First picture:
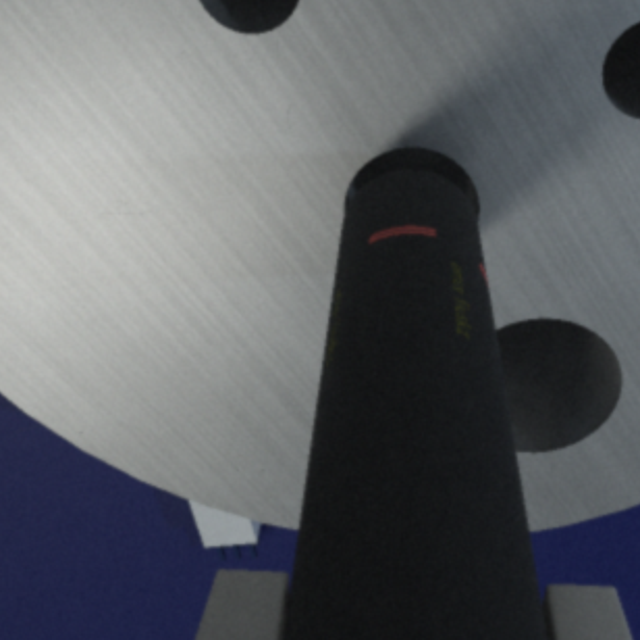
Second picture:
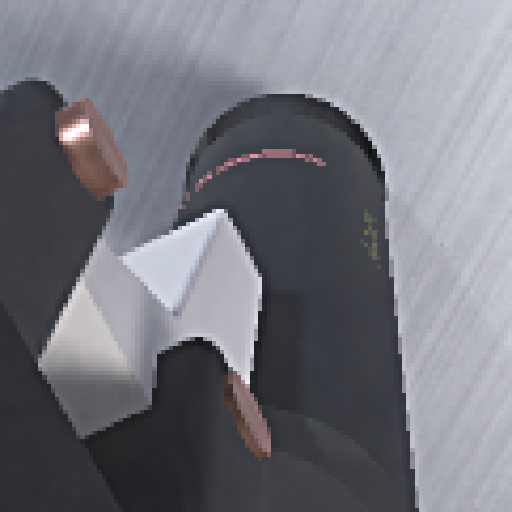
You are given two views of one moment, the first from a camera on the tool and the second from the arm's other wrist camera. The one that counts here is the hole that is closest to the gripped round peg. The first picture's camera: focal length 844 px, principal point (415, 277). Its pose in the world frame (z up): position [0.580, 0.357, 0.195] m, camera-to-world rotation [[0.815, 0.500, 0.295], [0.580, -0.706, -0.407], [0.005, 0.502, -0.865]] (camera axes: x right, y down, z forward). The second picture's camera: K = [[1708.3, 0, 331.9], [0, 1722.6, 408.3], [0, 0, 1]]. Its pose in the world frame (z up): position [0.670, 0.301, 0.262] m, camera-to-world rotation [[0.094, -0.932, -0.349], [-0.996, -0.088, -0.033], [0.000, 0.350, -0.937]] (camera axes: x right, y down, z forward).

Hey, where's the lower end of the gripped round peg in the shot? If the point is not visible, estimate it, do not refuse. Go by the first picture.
(410, 227)
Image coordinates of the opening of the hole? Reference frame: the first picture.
(411, 211)
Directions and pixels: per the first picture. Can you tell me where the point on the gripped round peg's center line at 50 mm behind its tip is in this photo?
(412, 404)
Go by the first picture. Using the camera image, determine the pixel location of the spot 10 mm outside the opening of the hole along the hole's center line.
(411, 236)
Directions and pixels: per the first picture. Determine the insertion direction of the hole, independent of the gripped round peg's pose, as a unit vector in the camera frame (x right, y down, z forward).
[0.00, -0.50, 0.86]
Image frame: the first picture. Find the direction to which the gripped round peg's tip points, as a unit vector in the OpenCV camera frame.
[-0.01, -0.50, 0.86]
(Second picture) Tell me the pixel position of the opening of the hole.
(285, 194)
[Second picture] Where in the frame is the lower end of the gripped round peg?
(285, 210)
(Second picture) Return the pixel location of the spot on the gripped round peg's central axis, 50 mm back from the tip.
(269, 337)
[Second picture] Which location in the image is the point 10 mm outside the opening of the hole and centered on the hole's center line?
(283, 214)
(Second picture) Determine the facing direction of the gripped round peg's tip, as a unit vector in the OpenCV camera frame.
[0.00, -0.35, 0.94]
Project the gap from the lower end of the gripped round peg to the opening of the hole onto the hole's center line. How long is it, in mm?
6.9 mm
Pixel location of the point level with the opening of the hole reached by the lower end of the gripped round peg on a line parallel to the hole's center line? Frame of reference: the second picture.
(286, 197)
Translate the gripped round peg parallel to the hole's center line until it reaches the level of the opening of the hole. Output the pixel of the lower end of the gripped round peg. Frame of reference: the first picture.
(410, 210)
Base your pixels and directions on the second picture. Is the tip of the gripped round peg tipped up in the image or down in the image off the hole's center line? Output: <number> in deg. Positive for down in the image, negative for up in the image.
0
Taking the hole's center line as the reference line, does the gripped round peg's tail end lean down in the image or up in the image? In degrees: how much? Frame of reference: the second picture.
0 degrees
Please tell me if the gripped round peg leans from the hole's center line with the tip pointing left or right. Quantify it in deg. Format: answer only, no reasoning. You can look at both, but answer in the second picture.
0 degrees
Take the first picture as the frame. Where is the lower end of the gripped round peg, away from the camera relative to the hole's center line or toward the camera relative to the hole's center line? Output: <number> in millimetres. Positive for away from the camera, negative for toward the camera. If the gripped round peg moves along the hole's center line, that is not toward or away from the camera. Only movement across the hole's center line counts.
-0.1
